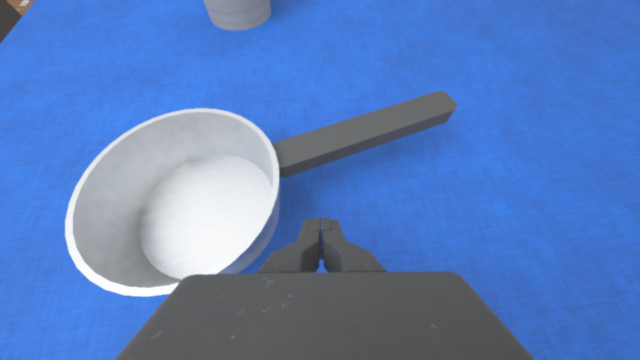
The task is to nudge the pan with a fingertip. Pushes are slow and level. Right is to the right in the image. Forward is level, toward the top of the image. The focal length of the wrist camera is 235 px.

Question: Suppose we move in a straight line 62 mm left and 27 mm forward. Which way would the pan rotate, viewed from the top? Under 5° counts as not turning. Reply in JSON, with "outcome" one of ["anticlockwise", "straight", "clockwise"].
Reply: {"outcome": "straight"}

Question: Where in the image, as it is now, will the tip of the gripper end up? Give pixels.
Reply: (226, 192)

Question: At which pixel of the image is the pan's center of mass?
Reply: (216, 196)

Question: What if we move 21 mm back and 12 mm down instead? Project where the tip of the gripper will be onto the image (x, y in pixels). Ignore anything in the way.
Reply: (321, 271)
